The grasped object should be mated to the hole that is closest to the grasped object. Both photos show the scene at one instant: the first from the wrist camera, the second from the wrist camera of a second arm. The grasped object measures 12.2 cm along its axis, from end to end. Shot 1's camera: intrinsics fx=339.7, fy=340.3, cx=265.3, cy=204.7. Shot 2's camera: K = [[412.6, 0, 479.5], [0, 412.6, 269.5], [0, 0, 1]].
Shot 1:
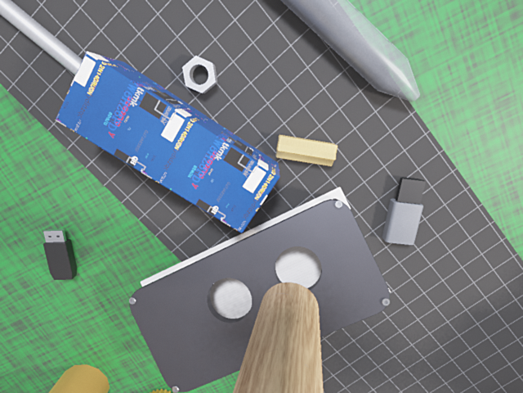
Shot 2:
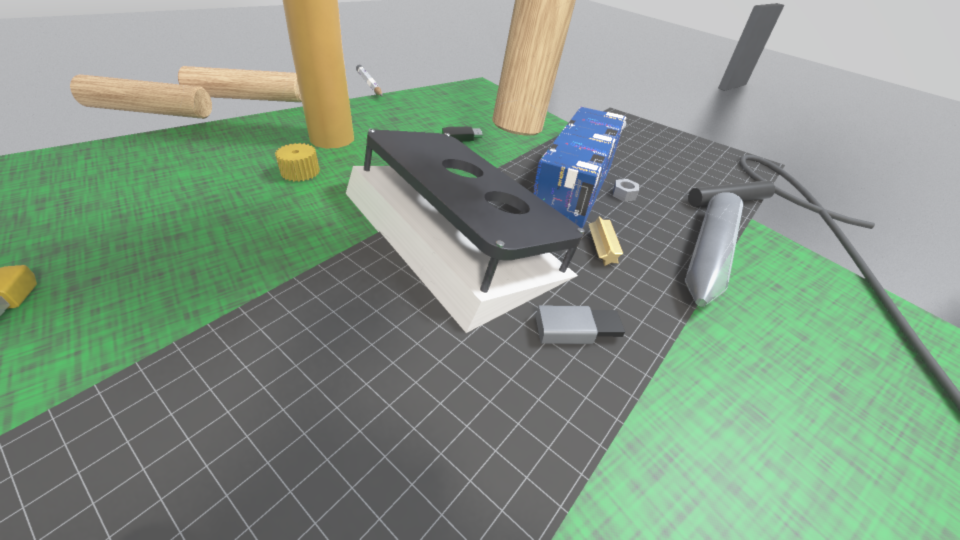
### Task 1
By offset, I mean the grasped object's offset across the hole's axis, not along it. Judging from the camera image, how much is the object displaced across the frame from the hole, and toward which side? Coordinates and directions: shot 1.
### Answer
1.9 mm toward the left
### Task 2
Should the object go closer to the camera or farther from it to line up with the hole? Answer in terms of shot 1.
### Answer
Closer
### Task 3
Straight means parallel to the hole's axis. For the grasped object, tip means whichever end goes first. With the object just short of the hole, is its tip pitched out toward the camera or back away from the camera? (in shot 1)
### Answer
Out toward the camera
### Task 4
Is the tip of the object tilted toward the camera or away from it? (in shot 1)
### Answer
toward
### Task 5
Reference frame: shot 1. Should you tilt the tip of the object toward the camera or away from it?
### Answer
away
